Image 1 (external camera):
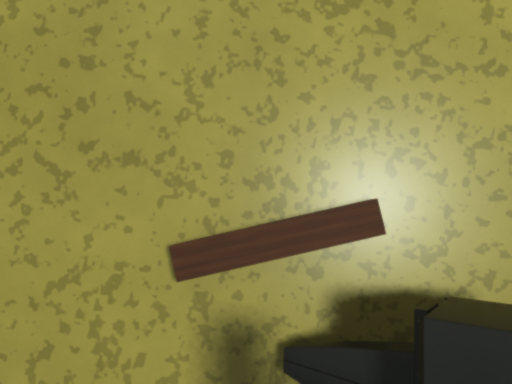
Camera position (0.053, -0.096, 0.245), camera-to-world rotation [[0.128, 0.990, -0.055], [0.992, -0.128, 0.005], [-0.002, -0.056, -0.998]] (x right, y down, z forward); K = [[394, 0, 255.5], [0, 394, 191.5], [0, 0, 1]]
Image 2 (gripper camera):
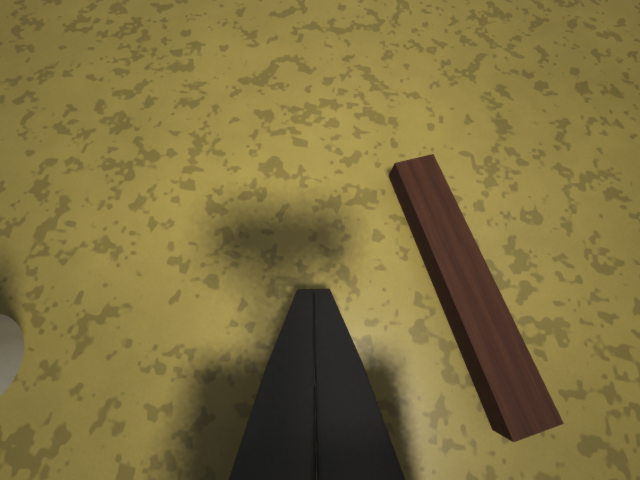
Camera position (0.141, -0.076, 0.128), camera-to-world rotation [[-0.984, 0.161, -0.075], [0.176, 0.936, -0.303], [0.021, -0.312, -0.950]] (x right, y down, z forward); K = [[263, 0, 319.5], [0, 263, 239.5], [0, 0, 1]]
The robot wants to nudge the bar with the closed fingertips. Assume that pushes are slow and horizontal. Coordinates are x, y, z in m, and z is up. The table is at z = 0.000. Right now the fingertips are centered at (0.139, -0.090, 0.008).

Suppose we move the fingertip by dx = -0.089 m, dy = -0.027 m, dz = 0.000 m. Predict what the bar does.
It slides, and turns clockwise by about 30° (seen from above).

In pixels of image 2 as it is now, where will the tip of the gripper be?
(476, 210)

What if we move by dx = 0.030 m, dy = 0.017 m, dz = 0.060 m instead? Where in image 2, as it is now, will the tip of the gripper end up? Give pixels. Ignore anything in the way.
(184, 369)

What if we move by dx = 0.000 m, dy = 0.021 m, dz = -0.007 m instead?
(321, 341)

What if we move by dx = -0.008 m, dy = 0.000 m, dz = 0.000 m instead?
(331, 290)
